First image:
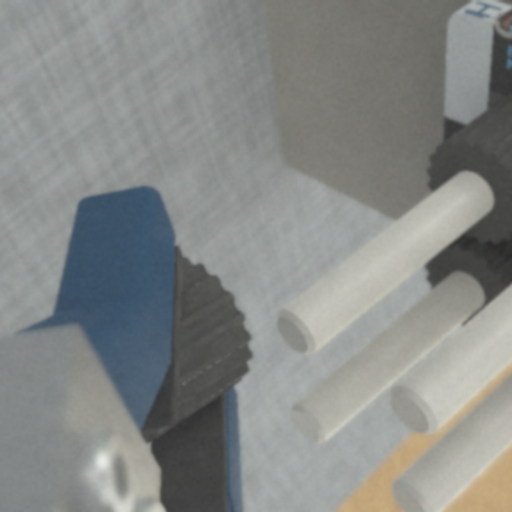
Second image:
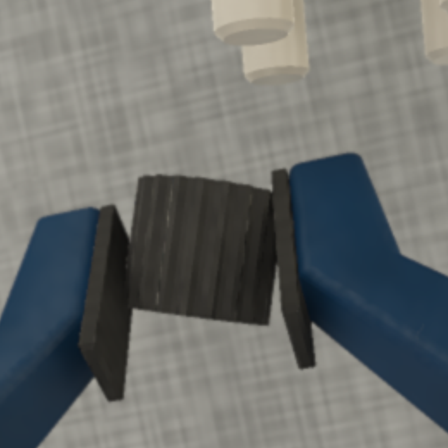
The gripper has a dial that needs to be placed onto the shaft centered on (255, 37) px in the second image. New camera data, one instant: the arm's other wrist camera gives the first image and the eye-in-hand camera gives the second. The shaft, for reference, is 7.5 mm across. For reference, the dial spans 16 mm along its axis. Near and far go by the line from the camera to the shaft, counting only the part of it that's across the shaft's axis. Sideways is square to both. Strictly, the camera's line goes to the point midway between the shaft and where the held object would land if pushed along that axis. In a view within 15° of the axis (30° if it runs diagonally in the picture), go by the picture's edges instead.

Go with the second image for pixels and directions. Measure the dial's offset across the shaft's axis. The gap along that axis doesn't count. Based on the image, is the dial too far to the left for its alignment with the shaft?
Yes
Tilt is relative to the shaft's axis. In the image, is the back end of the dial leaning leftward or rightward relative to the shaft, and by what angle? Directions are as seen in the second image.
Leftward, 12°
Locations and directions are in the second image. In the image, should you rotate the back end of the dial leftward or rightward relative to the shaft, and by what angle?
Rightward, 12°
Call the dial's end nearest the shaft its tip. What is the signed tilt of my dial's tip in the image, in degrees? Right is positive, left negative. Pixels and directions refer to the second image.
12°
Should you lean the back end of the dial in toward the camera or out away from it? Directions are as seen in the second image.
away
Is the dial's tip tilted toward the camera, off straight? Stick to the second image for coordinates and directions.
No.
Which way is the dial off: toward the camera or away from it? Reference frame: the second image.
Away from the camera, 25.3 mm.
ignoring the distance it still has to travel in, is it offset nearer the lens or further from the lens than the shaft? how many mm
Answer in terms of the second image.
further from the lens, 25.3 mm
